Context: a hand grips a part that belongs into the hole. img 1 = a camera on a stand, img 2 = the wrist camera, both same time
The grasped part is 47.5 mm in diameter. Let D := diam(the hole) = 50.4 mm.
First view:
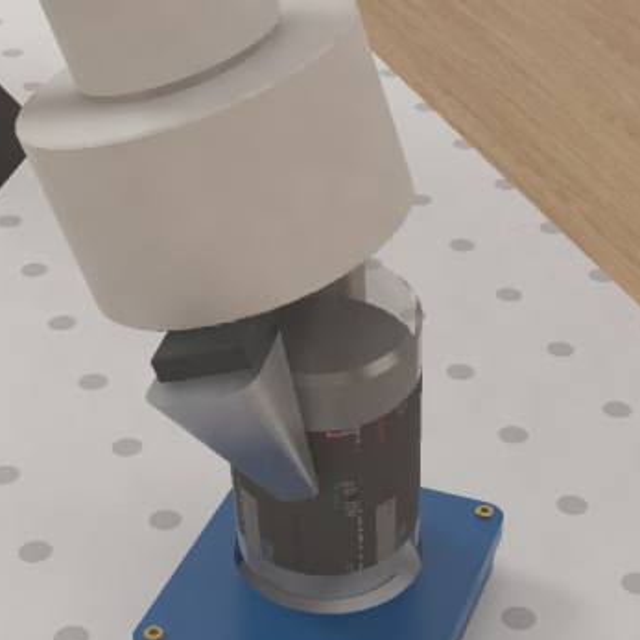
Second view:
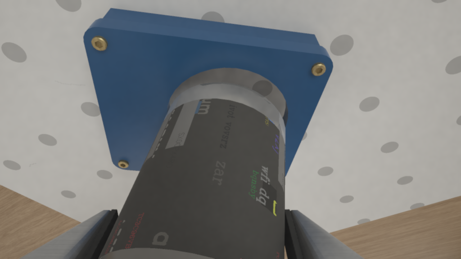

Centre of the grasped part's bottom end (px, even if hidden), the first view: (328, 535)
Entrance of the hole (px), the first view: (329, 549)
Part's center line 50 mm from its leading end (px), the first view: (322, 395)
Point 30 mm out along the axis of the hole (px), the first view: (329, 459)
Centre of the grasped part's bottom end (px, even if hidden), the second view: (226, 128)
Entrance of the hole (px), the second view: (227, 119)
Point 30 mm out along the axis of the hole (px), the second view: (227, 178)
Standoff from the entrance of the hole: 5 mm
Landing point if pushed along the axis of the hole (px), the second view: (226, 119)
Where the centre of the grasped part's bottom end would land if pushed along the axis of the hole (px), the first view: (328, 550)
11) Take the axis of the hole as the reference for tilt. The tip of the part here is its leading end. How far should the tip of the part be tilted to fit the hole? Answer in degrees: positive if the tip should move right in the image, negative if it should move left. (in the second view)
-8°
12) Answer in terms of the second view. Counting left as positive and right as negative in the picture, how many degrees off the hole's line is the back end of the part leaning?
8°
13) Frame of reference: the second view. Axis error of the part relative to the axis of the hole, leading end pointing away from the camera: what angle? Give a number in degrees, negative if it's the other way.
0
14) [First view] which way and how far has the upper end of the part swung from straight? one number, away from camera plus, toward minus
-8°
